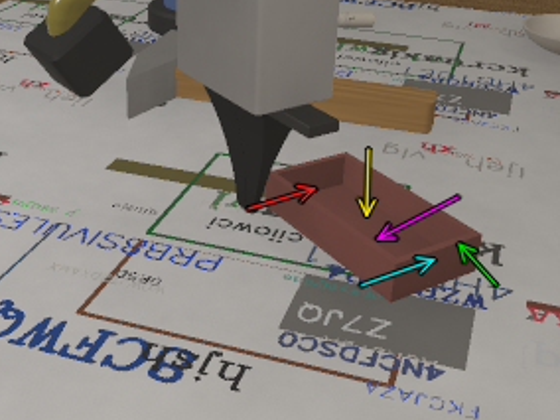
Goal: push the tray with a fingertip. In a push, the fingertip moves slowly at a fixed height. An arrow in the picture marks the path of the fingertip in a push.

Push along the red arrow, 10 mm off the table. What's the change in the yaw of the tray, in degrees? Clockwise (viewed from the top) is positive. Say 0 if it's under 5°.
20
